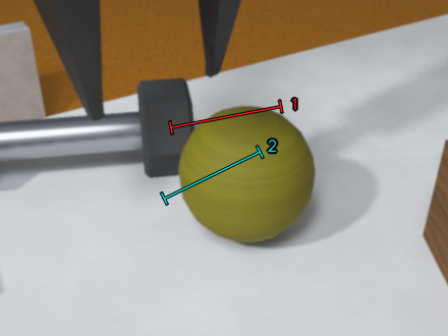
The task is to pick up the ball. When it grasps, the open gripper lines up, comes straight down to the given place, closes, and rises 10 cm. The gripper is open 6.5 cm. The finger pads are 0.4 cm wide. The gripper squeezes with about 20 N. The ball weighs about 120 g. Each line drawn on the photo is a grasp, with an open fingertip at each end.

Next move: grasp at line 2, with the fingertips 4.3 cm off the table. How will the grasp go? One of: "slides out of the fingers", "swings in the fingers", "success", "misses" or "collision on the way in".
collision on the way in
